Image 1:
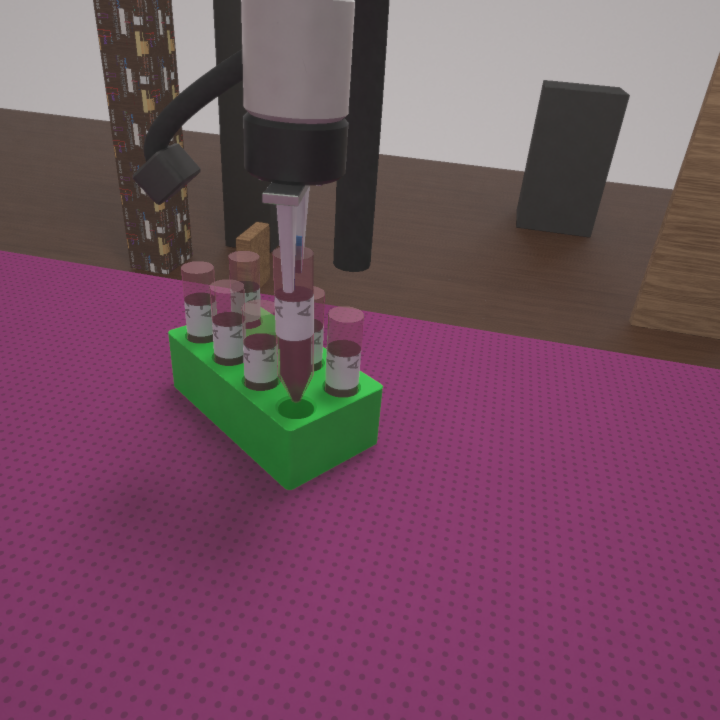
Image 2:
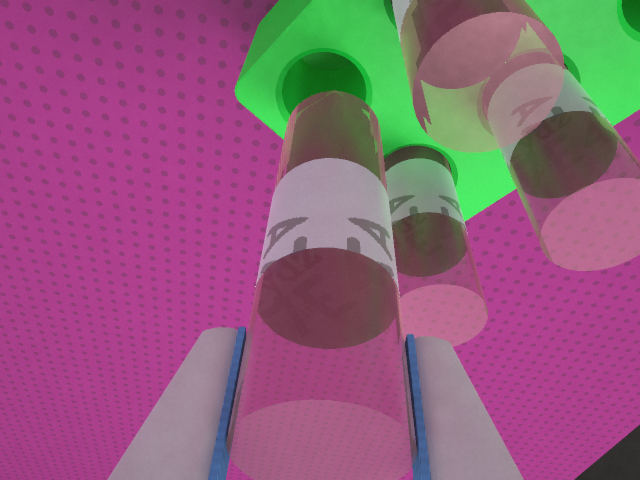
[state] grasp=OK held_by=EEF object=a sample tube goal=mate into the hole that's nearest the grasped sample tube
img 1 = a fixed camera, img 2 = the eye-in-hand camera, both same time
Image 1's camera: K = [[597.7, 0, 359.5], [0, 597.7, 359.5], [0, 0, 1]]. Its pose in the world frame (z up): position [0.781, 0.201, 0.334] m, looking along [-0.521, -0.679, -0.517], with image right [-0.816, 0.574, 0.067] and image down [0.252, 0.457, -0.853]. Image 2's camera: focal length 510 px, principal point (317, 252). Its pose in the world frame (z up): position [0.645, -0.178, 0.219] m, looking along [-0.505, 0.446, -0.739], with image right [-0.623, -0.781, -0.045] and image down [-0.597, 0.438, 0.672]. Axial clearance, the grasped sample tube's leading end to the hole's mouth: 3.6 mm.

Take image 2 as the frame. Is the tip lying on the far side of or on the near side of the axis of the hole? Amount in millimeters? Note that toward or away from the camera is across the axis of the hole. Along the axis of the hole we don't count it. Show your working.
Image 2: tip at (334, 100), hole at (323, 96)
Image 1: tip at (296, 400), hole at (296, 406)
Let g be the gap along the axis, d the offset away from image 2's camera, and s the offset to the right in image 2
s ≈ 3.5 mm
In image 2 it looks 0.9 mm out along the axis: 0.43 g + 0.9 d - 0.02 s = 0.9
In image 1 it looks 5.0 mm out along the axis: 0.81 g - 0.11 d + 0.58 s = 5.0
Solving: g = 3.6 mm, d = -0.6 mm
Answer: Near side, 0.6 mm

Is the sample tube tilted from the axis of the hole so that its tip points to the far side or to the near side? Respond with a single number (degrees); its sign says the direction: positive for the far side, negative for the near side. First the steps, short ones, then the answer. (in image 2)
If it were straight, the sample tube would be seen about 26° from end-on
It's seen about 24° from end-on
Its back end leans 26 - 24 = 2° to the near side, so its tip points to the far side
Answer: 2

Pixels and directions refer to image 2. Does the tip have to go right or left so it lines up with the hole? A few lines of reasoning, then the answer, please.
Tip at (334, 100), hole at (323, 96)
Gap along the axis ≈ 3.6 mm
Pushed straight in, it lands at (334, 95)
Its miss has a component of 10.6 px right
Scale that way ≈ 3.02 px/mm
Offset = 10.6 / 3.02 = 3.5 mm
Answer: Left

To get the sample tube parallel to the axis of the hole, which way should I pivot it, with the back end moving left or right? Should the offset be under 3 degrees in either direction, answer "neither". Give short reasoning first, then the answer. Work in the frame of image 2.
Tip at (334, 100)
50 mm back along its center line: (331, 185)
If it were straight, that would be at (330, 190)
The difference has a component of 0.4 px right
At about 3.96 px/mm, that's 0.4 / 3.96 = 0.1 mm
Its back end leans asin(0.1 / 50) = 0° that way
Answer: neither
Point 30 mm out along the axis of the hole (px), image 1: (296, 374)
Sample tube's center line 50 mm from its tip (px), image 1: (295, 344)
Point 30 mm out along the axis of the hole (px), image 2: (320, 143)
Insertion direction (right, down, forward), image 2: [0.04, -0.67, 0.74]
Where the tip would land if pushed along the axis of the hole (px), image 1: (296, 403)
